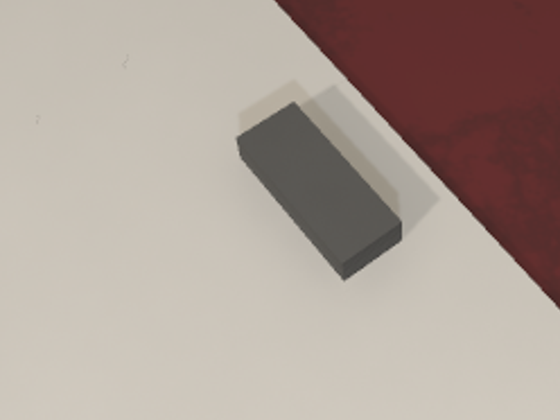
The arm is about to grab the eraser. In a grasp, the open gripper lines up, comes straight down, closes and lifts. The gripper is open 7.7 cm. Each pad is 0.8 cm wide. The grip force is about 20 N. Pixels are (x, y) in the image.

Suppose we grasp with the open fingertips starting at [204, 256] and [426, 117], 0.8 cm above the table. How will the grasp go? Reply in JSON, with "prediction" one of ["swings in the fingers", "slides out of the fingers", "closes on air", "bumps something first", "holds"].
{"prediction": "holds"}
